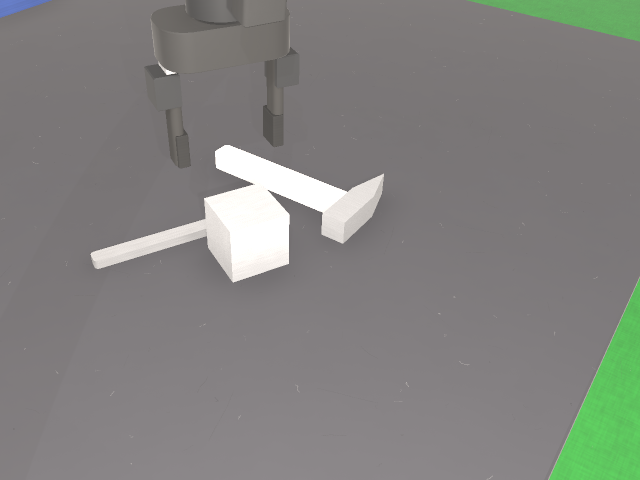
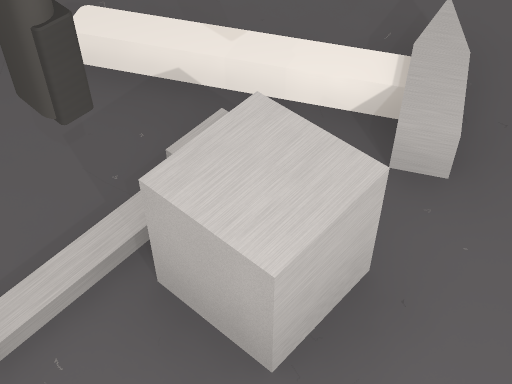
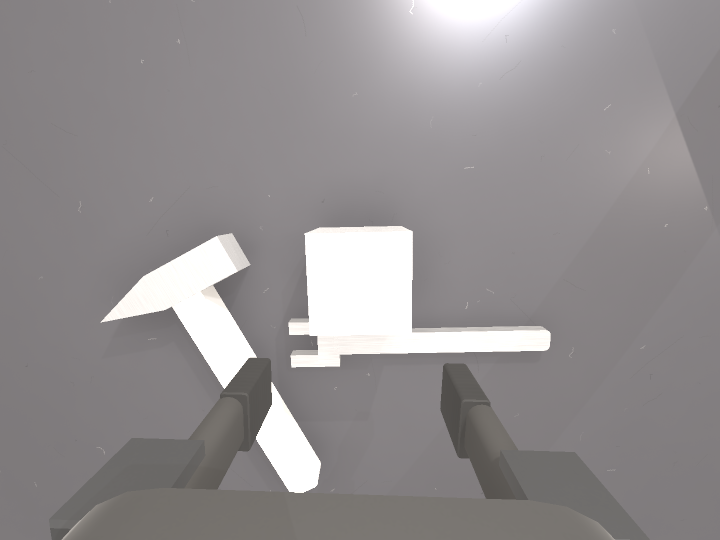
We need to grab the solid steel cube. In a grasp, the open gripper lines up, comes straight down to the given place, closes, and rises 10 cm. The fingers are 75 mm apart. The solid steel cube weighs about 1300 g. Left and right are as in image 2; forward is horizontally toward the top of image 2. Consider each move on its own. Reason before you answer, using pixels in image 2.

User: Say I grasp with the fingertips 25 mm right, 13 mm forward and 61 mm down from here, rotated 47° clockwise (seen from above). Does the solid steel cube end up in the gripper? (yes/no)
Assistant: Open fingertips: (159, 142) and (361, 143)
Their height above the table: 29 mm
Way in: clear.
The fingers overlap it by 26 mm from their tips.
They meet a corner or a slope.
That's too steep for friction to hold.
Answer: no

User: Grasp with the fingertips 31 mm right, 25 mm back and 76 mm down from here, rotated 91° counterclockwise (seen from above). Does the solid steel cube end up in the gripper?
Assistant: Open fingertips: (201, 196) and (361, 313)
Their height above the table: 14 mm
Way in: clear.
The fingers overlap it by 41 mm from their tips.
Width at the pads: 54 mm
Once gripped, the pads press on it head-on.
Weight: about 1300 g
Center of mass: (264, 228), 3 mm horizontally from the middle of where it's gripped
The pads can hold that.
Answer: Yes

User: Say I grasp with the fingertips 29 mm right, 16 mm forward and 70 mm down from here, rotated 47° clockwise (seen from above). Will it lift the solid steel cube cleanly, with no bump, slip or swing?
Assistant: Open fingertips: (171, 156) and (367, 157)
Their height above the table: 19 mm
Way in: clear.
The fingers overlap it by 35 mm from their tips.
They meet a corner or a slope.
That's too steep for friction to hold.
Answer: No.
